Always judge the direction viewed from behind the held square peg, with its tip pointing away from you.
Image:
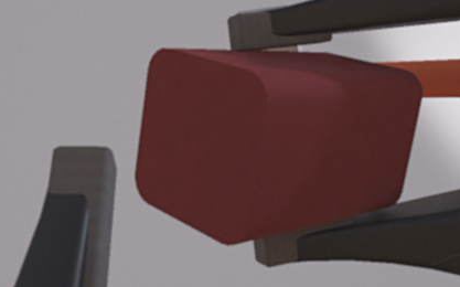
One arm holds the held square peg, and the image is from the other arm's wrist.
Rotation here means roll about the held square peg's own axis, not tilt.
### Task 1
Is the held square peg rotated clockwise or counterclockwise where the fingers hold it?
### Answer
counterclockwise

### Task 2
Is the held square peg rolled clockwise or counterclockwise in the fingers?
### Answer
counterclockwise

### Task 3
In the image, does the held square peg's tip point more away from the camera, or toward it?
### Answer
toward
